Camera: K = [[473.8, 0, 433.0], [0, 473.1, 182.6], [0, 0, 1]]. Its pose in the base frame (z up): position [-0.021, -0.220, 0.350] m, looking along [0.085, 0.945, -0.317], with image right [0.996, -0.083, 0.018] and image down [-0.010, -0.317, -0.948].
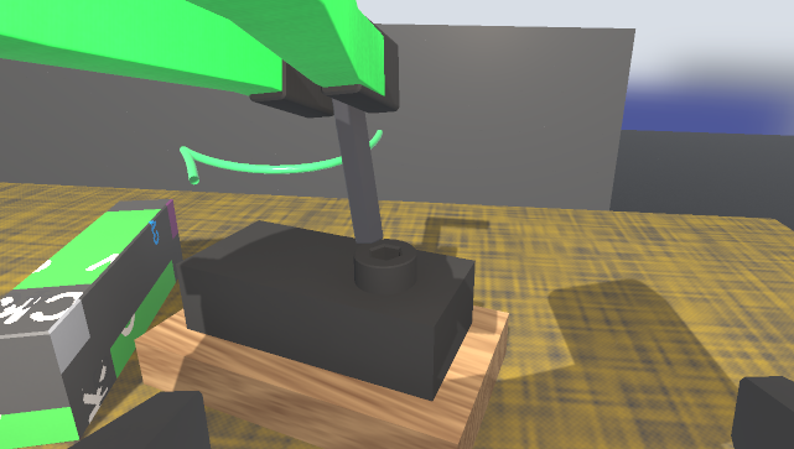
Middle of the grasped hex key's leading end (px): [369, 239]
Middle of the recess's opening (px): [385, 251]
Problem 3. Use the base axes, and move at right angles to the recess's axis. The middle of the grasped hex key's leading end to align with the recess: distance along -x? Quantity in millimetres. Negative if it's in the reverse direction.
-3.9
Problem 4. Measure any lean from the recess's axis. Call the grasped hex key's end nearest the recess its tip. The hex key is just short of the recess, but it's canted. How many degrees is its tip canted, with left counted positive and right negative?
-7°
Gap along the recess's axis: 7.5 mm
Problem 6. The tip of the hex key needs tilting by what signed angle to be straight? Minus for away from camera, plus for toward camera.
-3°
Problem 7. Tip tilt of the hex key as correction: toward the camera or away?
As correction, the tip should be tilted 3° away from the camera.
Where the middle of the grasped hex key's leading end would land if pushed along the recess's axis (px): [370, 265]
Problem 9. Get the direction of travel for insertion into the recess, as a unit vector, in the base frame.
[0.00, 0.00, -1.00]
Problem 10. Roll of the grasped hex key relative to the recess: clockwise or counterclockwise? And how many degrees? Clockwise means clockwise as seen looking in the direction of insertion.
Counterclockwise, 6°
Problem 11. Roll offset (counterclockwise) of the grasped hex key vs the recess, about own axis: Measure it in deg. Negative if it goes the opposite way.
6
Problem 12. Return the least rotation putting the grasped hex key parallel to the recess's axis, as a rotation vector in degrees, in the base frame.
[3, 7, 0]
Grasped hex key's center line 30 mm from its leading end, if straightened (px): [366, 123]
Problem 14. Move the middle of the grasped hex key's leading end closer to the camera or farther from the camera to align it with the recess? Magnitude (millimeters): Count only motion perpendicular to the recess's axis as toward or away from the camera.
Farther, 7.3 mm
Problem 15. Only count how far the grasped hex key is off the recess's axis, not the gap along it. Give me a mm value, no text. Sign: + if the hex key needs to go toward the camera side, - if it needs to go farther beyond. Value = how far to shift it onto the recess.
-7.3
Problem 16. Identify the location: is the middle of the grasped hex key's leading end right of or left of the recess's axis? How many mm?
Left, 4.2 mm
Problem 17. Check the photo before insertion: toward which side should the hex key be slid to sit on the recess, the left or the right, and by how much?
The right, 4.2 mm
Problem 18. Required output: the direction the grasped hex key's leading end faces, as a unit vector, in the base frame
[0.12, -0.05, -0.99]
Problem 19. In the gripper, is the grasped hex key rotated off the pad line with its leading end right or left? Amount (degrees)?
0°
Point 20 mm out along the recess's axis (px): [384, 183]
